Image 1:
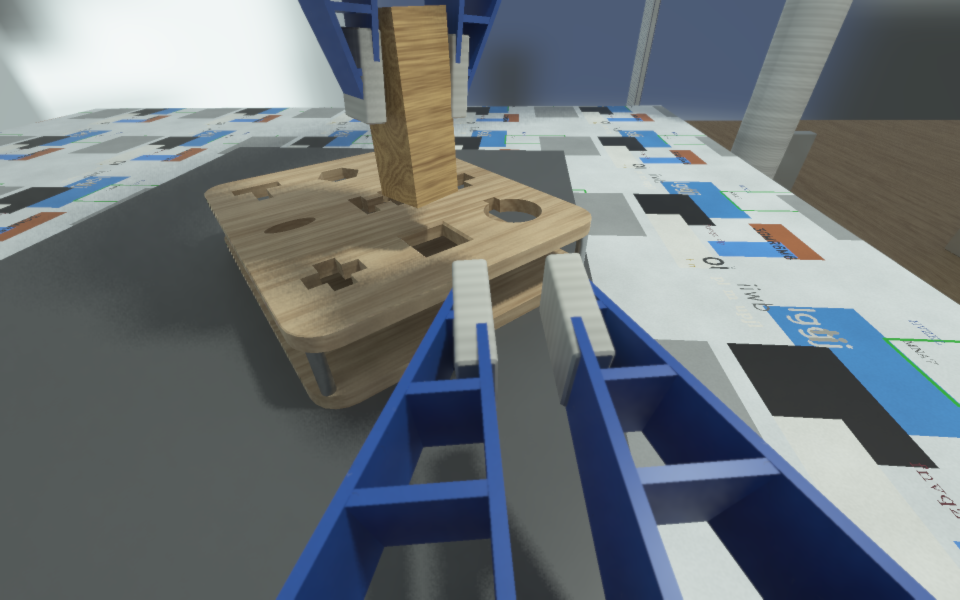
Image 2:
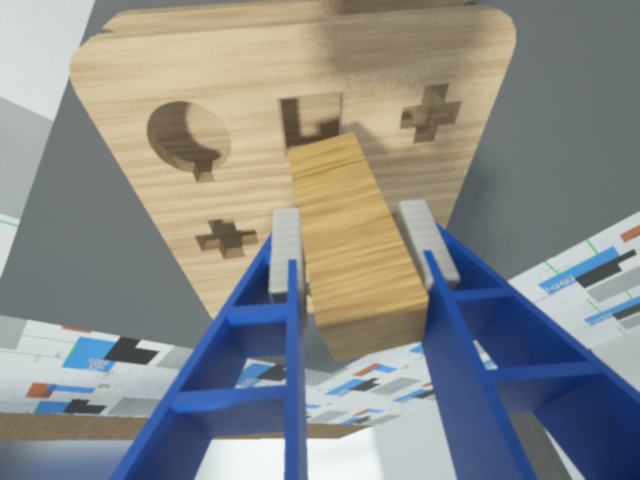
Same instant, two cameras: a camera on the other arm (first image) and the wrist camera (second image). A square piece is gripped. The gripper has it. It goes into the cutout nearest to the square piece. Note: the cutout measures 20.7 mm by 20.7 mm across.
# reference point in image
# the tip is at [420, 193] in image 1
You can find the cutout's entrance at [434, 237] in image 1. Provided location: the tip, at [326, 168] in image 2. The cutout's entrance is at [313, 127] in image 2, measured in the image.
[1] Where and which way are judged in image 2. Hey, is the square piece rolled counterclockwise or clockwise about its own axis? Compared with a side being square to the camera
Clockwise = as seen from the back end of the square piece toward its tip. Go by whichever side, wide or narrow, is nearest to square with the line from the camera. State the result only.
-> Clockwise

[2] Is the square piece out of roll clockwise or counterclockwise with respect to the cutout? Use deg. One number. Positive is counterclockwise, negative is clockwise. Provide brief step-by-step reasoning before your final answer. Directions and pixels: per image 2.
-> Across its tip, its midline runs from [296, 177] to [357, 160]
Matched to the cutout, that would run from [295, 172] to [357, 164]
So it's rolled about 10° counterclockwise
Answer: 10

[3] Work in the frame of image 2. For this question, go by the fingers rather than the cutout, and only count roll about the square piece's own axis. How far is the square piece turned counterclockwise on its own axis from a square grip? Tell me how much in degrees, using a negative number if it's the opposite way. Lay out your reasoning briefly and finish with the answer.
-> Across its tip, its midline runs from [296, 177] to [357, 160]
Square in the fingers, that would run from [295, 172] to [357, 164]
So it's rolled about 10° counterclockwise
Answer: 10

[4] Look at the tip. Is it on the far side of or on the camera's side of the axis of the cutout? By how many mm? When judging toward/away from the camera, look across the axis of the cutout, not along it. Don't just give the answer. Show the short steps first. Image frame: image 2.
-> Image 2: tip at [326, 168], cutout at [313, 127]
Image 1: tip at [420, 193], cutout at [434, 237]
Let g be the gap along the axis, d the offset away from image 2's camera, and s the offset to the right in image 2
s ≈ 0.6 mm
In image 2 it looks 13.1 mm out along the axis: 0.48 g + 0.88 d = 13.1
In image 1 it looks 17.2 mm out along the axis: 0.89 g + 0.34 d - 0.31 s = 17.2
Solving: g = 17.5 mm, d = 5.3 mm
Answer: 5.3 mm to the far side

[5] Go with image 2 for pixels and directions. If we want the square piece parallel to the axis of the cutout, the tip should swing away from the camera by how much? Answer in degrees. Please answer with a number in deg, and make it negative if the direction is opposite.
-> 0

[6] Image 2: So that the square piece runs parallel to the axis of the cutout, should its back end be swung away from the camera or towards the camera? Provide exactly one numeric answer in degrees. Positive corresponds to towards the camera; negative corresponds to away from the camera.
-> 0
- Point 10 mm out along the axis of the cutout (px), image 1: [432, 214]
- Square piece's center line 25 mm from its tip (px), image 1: [411, 123]
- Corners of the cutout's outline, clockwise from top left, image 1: [399, 236], [442, 222], [470, 239], [426, 255]
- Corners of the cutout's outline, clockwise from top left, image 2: [280, 100], [343, 94], [342, 150], [287, 156]
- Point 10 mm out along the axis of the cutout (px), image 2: [317, 142]
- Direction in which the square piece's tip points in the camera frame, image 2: [-0.16, -0.74, 0.66]
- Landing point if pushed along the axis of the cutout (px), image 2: [318, 140]
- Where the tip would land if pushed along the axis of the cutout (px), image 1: [424, 234]
